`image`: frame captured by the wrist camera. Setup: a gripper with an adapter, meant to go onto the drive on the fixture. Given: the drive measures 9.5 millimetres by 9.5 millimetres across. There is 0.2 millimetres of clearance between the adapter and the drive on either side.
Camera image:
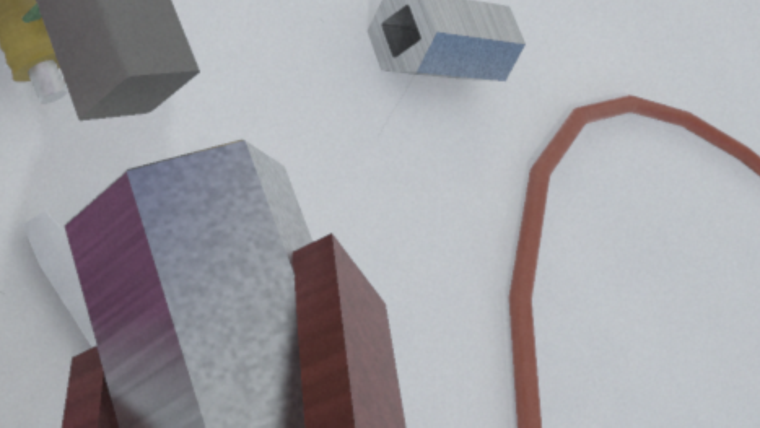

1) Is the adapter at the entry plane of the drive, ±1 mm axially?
No
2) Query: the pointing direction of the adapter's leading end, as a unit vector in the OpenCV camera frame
[-0.32, -0.83, 0.46]
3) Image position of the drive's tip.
[139, 95]
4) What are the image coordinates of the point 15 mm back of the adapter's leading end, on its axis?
[226, 344]
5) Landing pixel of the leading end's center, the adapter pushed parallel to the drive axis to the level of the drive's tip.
[139, 96]
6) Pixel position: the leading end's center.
[176, 192]
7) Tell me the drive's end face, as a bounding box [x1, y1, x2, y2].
[75, 70, 203, 121]
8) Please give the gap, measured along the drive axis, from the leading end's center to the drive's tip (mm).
10 mm
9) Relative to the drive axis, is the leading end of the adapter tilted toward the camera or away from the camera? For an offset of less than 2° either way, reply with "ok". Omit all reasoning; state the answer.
Away
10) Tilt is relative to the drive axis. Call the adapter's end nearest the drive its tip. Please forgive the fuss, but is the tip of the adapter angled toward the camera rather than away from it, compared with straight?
No
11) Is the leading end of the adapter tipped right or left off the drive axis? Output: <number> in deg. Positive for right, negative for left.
2.6
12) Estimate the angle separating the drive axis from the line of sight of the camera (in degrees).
72.0°
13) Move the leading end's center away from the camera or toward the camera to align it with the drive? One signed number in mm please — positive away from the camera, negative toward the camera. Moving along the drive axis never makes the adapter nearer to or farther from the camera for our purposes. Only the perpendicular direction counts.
0
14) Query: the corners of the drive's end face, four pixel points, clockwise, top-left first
[75, 121], [128, 76], [203, 70], [149, 113]
